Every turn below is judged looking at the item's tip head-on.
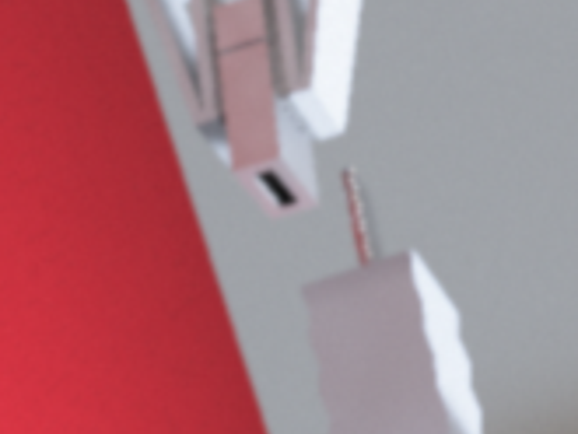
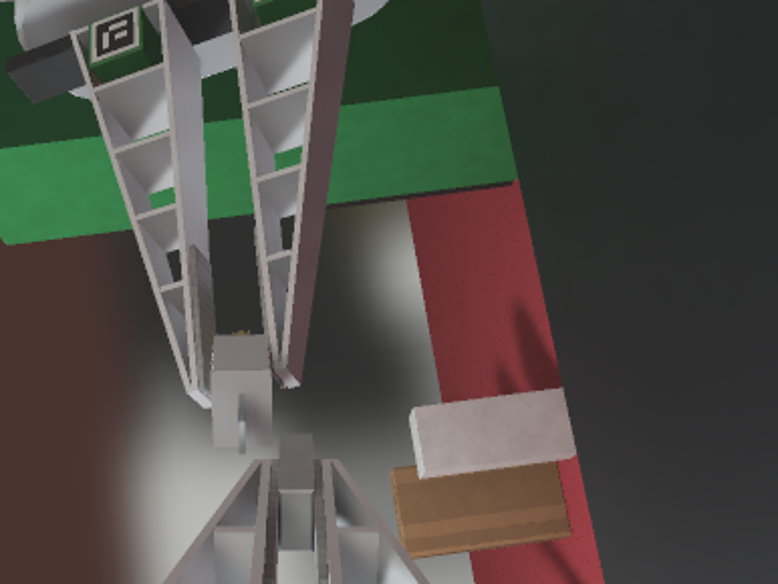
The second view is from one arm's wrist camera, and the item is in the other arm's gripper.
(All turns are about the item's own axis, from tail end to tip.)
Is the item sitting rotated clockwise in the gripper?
Yes
